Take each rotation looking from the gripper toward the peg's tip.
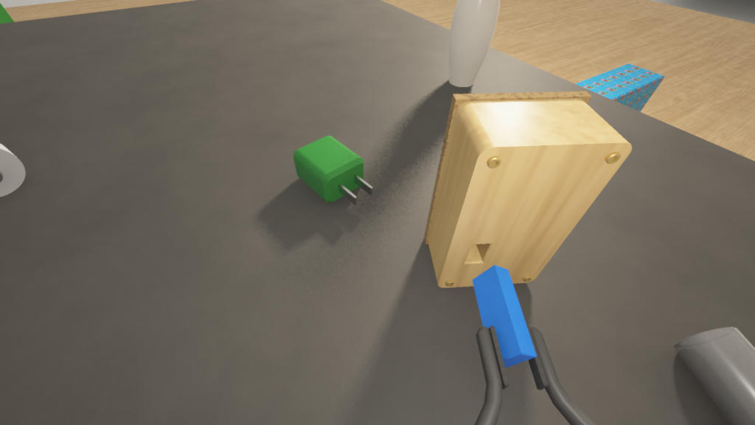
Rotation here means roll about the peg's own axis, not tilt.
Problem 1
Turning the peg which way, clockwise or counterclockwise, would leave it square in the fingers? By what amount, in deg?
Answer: 28° counterclockwise
